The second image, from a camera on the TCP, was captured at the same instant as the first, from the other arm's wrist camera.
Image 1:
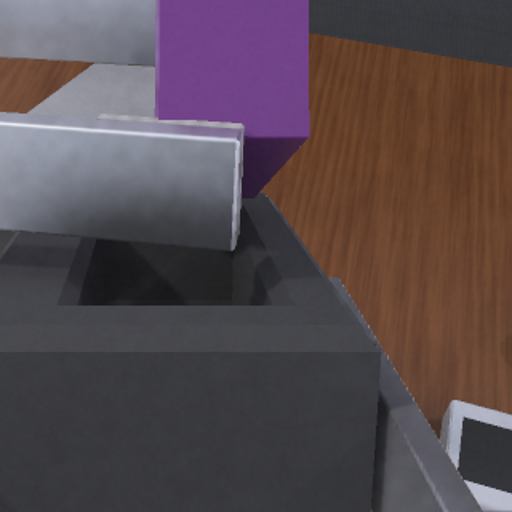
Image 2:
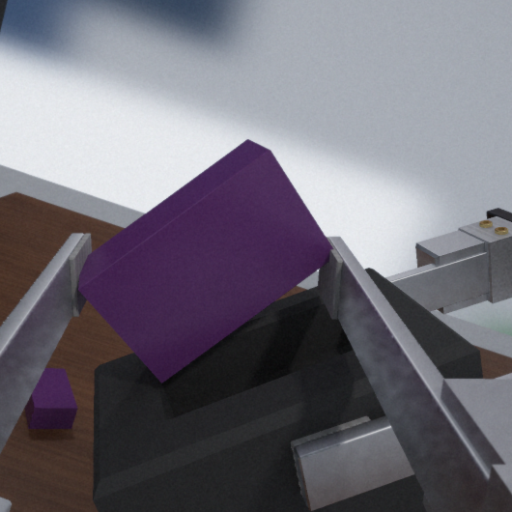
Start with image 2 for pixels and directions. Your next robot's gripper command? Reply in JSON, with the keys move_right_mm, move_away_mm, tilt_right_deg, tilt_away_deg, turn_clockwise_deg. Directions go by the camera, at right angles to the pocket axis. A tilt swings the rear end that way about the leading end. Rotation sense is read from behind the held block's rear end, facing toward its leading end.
{"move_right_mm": 4.0, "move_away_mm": -6.9, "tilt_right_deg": 18, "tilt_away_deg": 2, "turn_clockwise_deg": 1}
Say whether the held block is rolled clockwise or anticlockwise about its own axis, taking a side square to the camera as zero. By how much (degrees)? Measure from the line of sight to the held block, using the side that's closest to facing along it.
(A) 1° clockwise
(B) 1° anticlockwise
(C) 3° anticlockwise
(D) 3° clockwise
D
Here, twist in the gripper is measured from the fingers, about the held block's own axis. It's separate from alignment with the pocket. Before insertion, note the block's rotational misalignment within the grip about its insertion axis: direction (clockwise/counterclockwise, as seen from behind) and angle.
Counterclockwise, 14°
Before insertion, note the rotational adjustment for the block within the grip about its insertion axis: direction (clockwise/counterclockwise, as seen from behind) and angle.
Clockwise, 14°
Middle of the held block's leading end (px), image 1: x=216, y=174
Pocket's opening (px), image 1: x=171, y=243
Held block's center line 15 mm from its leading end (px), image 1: x=216, y=84
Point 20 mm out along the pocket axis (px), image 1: x=172, y=120
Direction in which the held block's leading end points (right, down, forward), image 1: [-0.01, 1.00, -0.07]
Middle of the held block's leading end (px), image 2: x=240, y=304
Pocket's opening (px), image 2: x=267, y=345
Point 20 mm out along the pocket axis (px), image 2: x=249, y=283
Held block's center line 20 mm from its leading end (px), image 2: x=201, y=251
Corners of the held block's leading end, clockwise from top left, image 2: x=154, y=346, x=309, y=233, x=338, y=255, x=162, y=383
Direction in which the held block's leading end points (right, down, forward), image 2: [0.55, 0.76, 0.35]
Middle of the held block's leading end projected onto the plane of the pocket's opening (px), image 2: x=250, y=335
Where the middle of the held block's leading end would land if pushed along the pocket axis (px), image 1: x=215, y=239
